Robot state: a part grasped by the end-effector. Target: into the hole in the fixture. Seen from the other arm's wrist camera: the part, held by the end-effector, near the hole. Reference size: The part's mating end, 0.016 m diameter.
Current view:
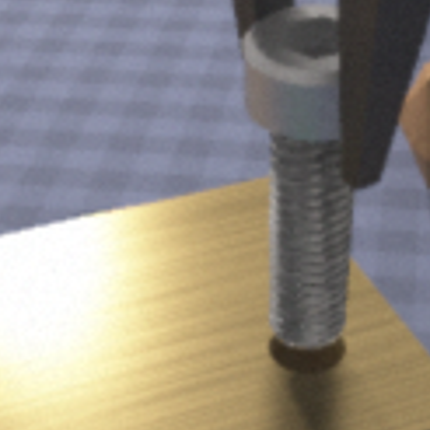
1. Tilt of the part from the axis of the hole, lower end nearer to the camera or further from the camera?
further
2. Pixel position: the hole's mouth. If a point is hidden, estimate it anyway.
(306, 347)
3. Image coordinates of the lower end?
(307, 323)
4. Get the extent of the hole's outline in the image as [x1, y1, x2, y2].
[268, 322, 345, 373]
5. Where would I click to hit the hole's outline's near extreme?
(306, 373)
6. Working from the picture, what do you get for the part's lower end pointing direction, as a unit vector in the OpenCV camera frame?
[0.01, 0.68, 0.74]
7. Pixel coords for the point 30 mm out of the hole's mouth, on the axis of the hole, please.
(309, 227)
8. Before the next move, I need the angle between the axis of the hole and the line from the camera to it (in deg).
49
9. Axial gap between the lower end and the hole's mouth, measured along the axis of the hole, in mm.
6.4 mm
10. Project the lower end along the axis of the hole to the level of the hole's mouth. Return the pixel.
(306, 347)
